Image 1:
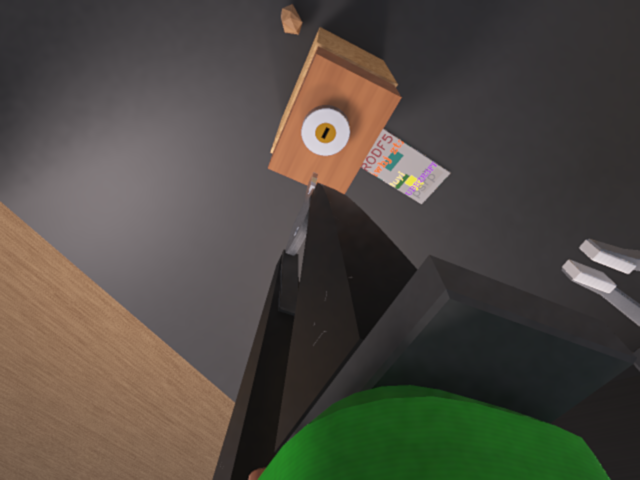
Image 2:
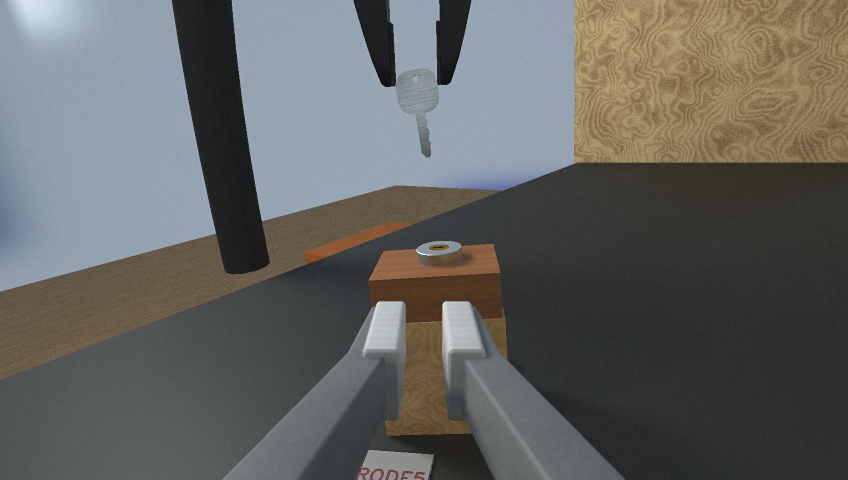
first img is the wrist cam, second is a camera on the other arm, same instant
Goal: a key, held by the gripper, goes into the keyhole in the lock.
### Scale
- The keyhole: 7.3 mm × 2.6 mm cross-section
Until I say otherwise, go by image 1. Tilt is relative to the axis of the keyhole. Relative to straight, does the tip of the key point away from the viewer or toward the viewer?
toward

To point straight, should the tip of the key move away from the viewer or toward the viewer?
away

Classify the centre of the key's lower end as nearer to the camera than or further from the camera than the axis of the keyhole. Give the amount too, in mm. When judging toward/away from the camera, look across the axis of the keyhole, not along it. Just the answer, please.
0 mm

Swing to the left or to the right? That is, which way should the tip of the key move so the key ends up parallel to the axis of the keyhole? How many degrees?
5° left

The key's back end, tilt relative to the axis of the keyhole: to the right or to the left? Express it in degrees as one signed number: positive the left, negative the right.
5

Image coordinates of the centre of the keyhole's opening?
x=325, y=133

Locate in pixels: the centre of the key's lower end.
x=314, y=174

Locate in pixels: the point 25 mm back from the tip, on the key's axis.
x=307, y=202

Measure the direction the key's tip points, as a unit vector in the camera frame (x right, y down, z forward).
[0.13, -0.61, 0.78]

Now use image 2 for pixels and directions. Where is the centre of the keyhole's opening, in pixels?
x=438, y=247

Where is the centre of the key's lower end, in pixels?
x=428, y=157

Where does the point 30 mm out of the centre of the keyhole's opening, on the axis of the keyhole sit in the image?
x=434, y=201

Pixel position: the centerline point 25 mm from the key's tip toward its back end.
x=421, y=115

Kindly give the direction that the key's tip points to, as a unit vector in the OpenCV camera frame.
[0.17, 0.96, 0.22]

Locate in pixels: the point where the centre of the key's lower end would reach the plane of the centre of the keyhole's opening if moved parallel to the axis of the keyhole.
x=436, y=245

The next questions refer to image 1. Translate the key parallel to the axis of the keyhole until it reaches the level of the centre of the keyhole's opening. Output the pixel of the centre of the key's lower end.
x=317, y=132
